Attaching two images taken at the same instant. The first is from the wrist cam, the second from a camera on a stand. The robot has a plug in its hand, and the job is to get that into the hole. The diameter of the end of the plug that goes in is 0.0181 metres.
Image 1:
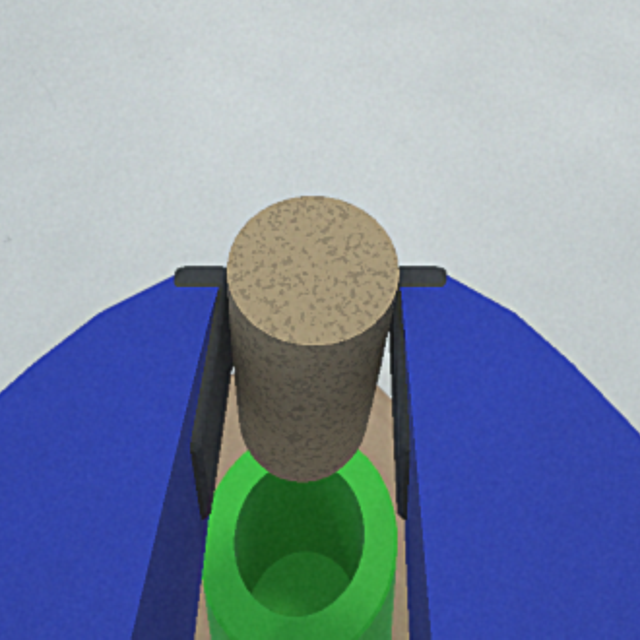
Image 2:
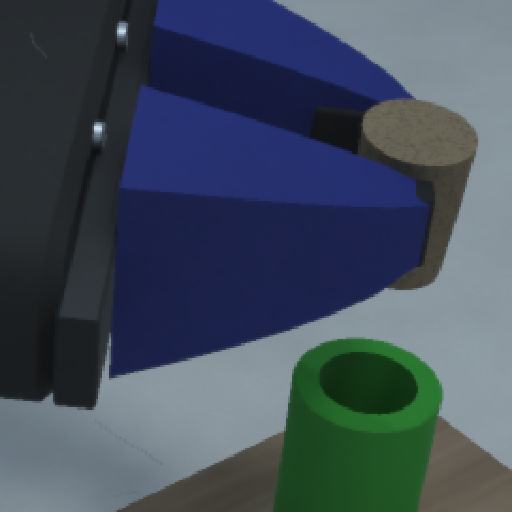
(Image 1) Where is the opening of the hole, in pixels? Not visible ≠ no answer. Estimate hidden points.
(299, 532)
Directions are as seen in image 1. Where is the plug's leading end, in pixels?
(303, 408)
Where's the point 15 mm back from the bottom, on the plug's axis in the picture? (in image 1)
(309, 329)
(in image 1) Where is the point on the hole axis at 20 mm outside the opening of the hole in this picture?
(296, 449)
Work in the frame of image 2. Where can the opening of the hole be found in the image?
(368, 382)
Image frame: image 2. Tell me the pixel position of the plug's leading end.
(394, 260)
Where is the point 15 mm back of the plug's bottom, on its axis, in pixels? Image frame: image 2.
(408, 189)
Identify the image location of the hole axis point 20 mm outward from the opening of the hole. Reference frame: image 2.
(384, 293)
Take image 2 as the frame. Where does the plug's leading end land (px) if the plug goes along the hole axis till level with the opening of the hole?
(370, 386)
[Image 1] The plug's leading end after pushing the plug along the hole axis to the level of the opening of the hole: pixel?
(307, 528)
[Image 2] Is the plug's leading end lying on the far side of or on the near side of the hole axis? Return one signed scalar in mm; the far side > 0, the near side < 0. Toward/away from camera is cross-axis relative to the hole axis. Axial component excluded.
-1
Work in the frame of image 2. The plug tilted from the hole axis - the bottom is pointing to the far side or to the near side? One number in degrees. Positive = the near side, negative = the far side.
-3
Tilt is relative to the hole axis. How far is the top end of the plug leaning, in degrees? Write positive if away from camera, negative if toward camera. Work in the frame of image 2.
-3°
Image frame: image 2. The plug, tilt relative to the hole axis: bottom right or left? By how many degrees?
1° left
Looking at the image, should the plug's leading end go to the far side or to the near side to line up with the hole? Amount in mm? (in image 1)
0 mm
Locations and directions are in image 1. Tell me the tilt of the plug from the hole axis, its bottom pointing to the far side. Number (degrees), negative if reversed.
0
